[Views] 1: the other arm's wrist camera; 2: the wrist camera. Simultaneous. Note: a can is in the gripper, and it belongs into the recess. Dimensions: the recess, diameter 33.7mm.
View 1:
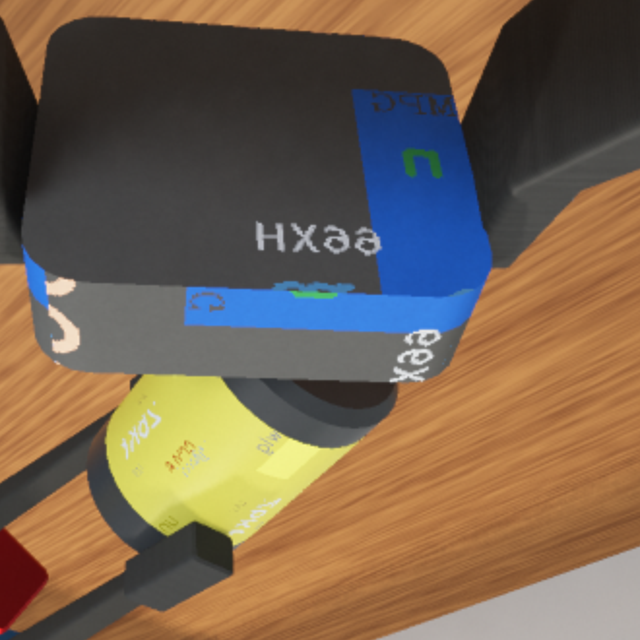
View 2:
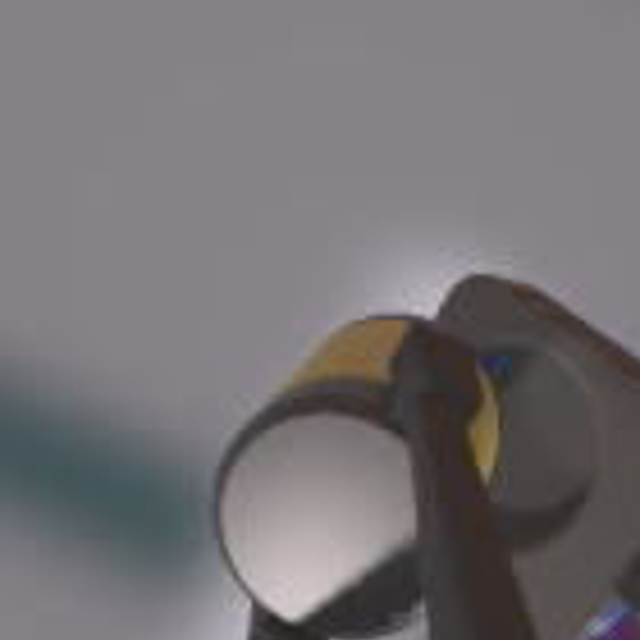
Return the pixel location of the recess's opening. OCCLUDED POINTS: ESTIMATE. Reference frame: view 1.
(264, 237)
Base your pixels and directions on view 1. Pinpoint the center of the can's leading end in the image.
(321, 329)
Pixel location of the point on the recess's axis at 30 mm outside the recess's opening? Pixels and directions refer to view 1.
(243, 374)
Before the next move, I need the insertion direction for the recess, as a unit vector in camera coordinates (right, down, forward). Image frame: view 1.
[0.11, -0.56, -0.82]
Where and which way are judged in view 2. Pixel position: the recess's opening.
(500, 444)
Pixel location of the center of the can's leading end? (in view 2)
(400, 409)
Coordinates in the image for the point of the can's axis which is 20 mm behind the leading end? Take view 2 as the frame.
(378, 449)
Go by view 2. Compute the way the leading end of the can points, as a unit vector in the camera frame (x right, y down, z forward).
[0.22, -0.22, 0.95]
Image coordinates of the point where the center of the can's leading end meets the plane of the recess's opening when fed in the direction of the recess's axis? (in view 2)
(453, 411)
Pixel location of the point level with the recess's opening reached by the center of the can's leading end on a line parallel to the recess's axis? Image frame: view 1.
(341, 244)
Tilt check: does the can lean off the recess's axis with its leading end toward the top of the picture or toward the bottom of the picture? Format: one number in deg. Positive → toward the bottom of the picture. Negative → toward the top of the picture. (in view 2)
-17
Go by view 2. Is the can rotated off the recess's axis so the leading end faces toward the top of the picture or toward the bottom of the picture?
up
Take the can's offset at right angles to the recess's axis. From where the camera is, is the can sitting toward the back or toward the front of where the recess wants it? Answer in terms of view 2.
back
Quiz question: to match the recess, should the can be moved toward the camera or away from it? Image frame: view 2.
Toward it
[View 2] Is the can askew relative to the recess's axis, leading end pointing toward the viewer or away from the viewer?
away
